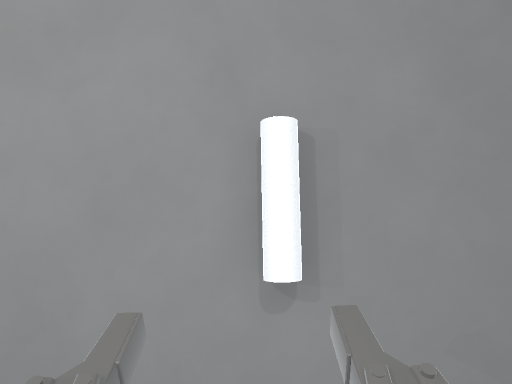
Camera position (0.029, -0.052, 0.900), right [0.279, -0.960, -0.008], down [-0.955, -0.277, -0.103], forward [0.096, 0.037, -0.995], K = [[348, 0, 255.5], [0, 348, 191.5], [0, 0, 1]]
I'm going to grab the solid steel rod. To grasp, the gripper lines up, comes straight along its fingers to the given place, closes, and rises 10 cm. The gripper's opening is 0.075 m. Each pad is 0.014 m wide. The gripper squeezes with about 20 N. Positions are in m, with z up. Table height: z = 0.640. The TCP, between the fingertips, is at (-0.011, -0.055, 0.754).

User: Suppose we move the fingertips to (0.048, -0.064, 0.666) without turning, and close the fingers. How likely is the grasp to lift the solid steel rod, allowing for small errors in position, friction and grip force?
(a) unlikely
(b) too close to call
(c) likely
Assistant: a

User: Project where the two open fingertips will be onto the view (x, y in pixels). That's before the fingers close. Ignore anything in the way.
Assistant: (227, 206) and (339, 202)

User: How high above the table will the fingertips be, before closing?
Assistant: 0.026 m

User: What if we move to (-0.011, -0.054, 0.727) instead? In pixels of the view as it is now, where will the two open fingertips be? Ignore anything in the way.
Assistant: (162, 310) and (318, 304)

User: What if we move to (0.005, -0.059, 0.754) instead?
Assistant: (167, 292) and (351, 285)
